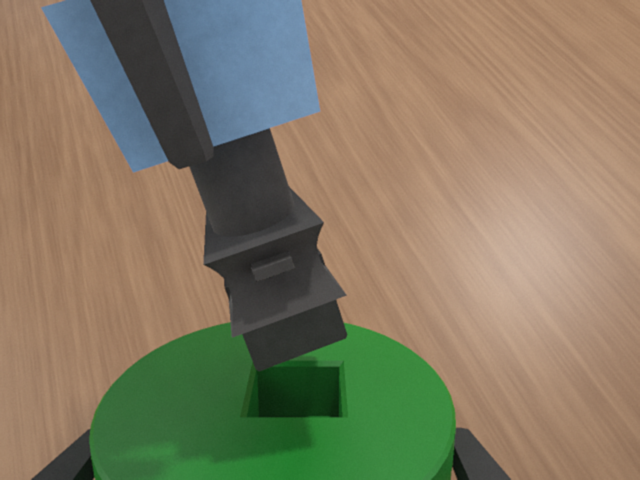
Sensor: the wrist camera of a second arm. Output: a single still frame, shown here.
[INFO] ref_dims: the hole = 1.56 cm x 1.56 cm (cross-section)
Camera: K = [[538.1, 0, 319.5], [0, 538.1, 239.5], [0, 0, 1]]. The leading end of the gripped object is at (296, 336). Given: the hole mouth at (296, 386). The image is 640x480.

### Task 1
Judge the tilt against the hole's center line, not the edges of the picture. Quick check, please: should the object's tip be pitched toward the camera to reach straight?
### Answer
No
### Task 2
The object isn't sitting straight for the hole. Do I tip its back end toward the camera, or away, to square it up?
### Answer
Toward
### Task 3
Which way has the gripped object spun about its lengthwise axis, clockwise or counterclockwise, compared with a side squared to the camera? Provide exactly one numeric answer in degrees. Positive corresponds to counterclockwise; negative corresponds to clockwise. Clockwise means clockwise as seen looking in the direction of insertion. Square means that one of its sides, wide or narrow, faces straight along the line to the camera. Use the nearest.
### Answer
0
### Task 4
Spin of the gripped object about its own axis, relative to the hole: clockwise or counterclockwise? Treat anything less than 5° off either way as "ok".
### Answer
counterclockwise
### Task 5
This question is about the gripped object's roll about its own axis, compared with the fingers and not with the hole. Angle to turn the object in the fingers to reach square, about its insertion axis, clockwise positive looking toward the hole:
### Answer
+17°
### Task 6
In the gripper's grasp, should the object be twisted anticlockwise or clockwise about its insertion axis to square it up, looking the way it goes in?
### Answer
Clockwise
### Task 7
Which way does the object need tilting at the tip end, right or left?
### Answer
Left
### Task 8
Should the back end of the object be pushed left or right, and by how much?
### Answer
Right, 17°
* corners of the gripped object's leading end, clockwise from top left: (252, 333), (327, 306), (346, 338), (259, 371)
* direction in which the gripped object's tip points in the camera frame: [0.29, 0.91, 0.29]
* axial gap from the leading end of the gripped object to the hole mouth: 9.8 mm
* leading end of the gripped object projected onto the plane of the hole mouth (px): (296, 386)
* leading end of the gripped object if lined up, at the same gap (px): (295, 336)
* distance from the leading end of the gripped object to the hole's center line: 0.1 mm
